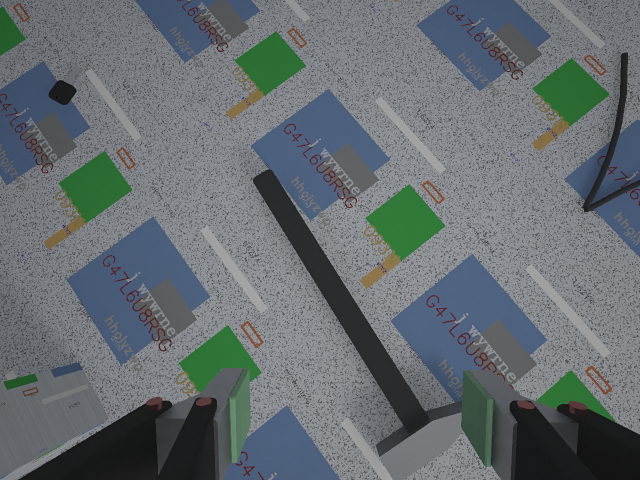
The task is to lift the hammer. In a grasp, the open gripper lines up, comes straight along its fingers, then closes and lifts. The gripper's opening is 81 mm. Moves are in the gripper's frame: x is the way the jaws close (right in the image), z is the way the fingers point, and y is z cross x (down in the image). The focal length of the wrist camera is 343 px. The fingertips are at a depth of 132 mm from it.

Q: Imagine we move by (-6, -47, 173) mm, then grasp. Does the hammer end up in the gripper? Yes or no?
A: No

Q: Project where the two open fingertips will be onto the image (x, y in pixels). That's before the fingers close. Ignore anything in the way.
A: (286, 238) and (379, 237)

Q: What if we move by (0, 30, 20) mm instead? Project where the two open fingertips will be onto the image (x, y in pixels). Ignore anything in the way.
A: (261, 436) and (442, 438)

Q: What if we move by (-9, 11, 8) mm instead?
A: (233, 409) and (429, 411)
